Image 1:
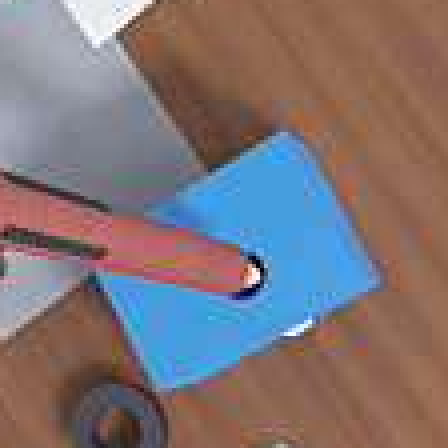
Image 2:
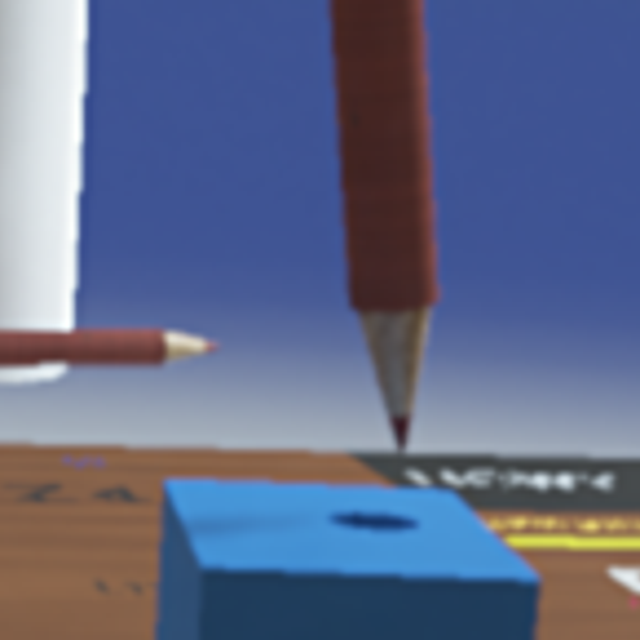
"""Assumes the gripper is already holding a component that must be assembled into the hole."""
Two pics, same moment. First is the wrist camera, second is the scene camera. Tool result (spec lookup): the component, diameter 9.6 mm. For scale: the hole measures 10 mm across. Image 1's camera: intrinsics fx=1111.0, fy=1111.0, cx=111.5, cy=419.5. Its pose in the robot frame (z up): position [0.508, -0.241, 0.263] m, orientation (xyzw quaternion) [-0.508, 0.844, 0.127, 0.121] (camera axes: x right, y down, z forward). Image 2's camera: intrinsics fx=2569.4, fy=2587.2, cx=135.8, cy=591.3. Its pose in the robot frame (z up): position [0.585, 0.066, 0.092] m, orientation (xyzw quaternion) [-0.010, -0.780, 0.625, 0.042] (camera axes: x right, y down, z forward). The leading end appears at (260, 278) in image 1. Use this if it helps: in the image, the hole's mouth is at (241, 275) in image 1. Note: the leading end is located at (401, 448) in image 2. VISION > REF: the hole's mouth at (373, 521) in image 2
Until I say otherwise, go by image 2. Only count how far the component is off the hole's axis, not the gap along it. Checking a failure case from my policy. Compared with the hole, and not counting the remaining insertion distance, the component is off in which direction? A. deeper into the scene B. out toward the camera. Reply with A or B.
A
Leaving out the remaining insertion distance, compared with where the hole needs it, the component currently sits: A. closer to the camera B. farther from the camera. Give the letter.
B
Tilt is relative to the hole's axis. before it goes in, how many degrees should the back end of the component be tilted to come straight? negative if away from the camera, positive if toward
-9°
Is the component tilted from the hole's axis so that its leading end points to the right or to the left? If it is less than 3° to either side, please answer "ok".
Right
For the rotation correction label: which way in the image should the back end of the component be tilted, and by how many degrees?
Right, 7°
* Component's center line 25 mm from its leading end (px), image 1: (205, 263)
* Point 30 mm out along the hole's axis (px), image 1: (203, 270)
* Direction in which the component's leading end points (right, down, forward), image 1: [0.50, -0.01, 0.87]
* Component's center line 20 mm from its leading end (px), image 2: (391, 266)
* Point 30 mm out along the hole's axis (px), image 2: (393, 237)
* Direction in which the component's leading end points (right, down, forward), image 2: [0.09, 0.94, 0.34]
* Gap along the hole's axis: 0.0072 m
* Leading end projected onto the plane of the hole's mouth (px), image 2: (396, 514)
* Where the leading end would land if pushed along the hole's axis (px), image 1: (267, 279)
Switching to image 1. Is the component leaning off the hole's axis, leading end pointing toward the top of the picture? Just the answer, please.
No
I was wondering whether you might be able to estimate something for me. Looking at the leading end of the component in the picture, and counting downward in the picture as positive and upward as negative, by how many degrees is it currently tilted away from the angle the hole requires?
+4°
